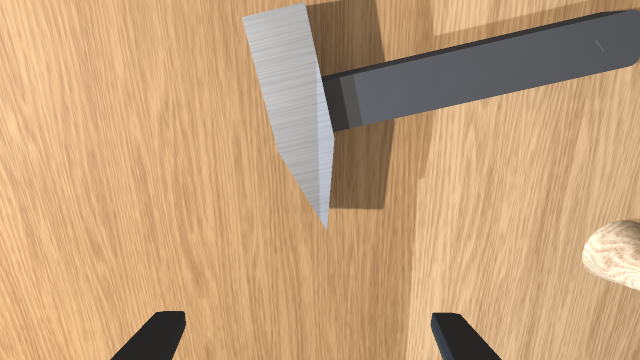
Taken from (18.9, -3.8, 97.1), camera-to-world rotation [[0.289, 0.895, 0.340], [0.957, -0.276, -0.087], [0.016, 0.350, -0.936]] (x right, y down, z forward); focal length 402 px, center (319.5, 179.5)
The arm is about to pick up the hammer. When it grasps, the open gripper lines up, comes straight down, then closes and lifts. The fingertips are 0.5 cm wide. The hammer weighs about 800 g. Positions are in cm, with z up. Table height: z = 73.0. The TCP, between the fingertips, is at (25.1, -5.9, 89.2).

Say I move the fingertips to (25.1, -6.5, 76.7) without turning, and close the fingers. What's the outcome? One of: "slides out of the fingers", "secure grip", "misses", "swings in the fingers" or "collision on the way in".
misses

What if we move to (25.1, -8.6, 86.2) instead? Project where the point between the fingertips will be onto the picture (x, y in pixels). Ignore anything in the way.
(227, 274)

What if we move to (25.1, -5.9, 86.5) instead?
(309, 257)

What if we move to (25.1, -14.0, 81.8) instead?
(129, 248)

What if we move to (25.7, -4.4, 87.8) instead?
(365, 289)

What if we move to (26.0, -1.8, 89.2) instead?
(480, 304)
